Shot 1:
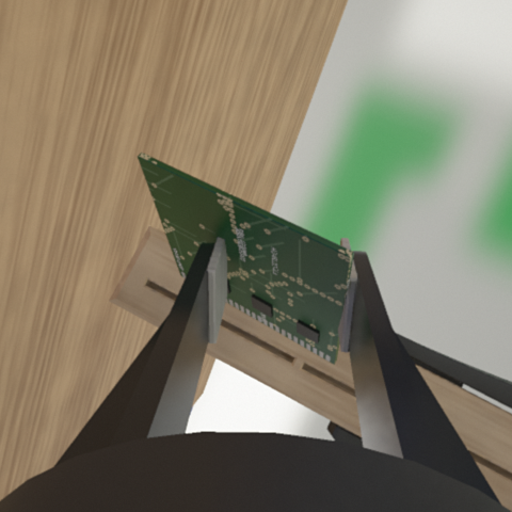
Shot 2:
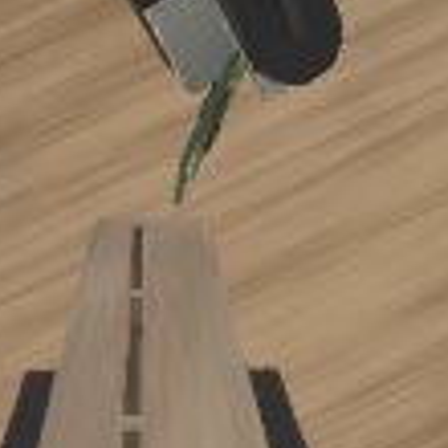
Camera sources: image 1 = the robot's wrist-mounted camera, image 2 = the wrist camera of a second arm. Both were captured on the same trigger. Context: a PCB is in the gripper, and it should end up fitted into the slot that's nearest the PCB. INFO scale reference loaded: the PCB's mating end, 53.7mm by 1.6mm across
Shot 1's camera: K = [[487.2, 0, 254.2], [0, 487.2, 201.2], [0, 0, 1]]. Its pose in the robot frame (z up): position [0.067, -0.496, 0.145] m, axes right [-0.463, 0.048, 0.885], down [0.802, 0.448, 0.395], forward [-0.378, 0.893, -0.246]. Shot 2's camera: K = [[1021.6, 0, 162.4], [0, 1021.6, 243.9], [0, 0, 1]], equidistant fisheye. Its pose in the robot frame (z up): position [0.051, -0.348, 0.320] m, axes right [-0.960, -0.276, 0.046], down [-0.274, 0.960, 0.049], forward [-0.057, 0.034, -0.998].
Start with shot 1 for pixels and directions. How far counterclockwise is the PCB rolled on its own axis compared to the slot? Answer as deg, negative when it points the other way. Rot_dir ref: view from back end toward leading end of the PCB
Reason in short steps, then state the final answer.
Across its leading end, its midline runs from (184, 275) to (333, 361)
Matched to the slot, that would run from (180, 280) to (336, 354)
So it's rolled about 5° clockwise
So: -5
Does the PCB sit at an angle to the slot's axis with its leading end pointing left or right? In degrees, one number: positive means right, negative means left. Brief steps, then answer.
Leading end at (253, 315)
50 mm back along its center line: (236, 210)
If it were straight, that would be at (249, 345)
The difference has a component of 14.7 px left
At about 4.92 px/mm, that's 14.7 / 4.92 = 3.0 mm
Its back end leans asin(3.0 / 50) = 3° that way, so its leading end points right
So: 3
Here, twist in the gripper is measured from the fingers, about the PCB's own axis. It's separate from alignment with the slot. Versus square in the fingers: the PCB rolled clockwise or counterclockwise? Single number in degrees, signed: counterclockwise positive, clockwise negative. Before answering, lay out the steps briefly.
Across its leading end, its midline runs from (184, 275) to (333, 361)
Square in the fingers, that would run from (166, 311) to (343, 318)
So it's rolled about 29° clockwise
So: -29
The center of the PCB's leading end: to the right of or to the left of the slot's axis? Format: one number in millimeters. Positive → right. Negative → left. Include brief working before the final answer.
Leading end at (253, 315), slot at (219, 321)
Gap along the axis ≈ 15.2 mm
Pushed straight in, it lands at (254, 310)
Its miss has a component of 35.0 px right
Scale that way ≈ 3.08 px/mm
Offset = 35.0 / 3.08 = 11.4 mm
So: 11.4
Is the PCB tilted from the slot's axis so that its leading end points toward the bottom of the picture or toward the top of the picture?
Down
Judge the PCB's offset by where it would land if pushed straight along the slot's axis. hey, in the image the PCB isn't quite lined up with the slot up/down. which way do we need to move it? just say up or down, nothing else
down
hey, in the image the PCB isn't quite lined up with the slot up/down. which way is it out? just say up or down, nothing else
up
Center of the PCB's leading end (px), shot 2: (179, 185)
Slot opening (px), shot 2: (138, 251)
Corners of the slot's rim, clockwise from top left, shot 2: (134, 223), (143, 223), (142, 287), (130, 287)
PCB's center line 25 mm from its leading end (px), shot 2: (234, 73)
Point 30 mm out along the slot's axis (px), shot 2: (136, 105)
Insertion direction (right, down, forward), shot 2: [0.01, 0.97, 0.23]
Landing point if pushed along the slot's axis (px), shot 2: (180, 261)
